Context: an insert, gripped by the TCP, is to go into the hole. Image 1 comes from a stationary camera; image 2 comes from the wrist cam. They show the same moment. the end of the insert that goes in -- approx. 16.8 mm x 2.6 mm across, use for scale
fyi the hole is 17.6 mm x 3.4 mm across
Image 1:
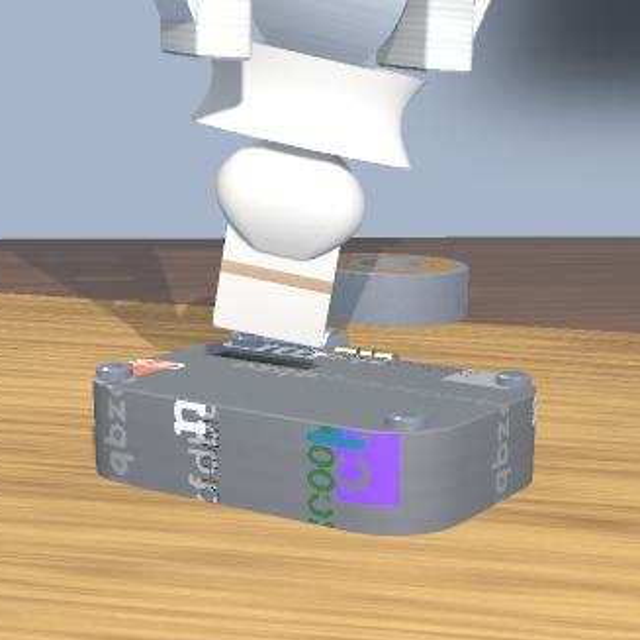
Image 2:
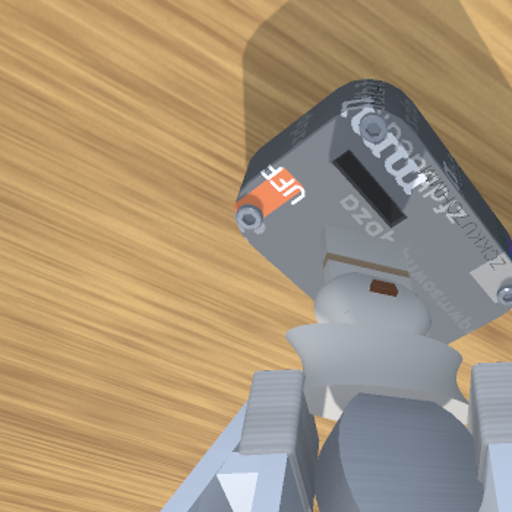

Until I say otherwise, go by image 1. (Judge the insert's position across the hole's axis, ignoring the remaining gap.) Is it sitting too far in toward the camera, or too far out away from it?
Too far in toward the camera
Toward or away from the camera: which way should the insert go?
Away from the camera
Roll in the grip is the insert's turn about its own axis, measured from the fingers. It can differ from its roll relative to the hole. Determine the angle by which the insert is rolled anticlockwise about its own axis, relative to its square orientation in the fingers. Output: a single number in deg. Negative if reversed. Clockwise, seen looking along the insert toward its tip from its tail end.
-25
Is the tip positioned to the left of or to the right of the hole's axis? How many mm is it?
0 mm
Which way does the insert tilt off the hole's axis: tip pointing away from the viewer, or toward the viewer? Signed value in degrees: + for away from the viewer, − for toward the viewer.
4
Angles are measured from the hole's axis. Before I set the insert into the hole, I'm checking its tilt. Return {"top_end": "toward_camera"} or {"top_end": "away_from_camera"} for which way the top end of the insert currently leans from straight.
{"top_end": "toward_camera"}
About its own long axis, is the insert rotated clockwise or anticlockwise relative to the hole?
Anticlockwise
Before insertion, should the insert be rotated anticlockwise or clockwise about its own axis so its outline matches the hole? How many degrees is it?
Clockwise, 29°
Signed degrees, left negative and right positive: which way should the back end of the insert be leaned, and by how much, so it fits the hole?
-10°
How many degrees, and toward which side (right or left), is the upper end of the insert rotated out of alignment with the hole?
10° to the right
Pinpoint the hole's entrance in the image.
(265, 360)
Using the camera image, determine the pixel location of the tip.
(267, 334)
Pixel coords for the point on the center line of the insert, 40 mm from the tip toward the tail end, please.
(312, 69)
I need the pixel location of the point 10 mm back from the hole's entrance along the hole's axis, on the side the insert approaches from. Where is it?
(265, 298)
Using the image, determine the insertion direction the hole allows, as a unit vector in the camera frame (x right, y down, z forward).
[-0.05, 0.96, 0.28]
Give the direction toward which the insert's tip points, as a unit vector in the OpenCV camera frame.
[-0.22, 0.92, 0.32]
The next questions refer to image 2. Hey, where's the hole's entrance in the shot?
(371, 190)
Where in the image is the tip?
(362, 238)
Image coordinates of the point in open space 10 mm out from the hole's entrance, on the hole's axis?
(369, 217)
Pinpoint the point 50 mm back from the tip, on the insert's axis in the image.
(396, 451)
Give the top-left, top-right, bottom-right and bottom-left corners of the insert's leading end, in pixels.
(326, 224), (399, 243), (395, 251), (322, 233)
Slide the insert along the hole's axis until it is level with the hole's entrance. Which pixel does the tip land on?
(362, 223)
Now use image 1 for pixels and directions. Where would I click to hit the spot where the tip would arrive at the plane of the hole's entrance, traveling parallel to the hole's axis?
(268, 370)
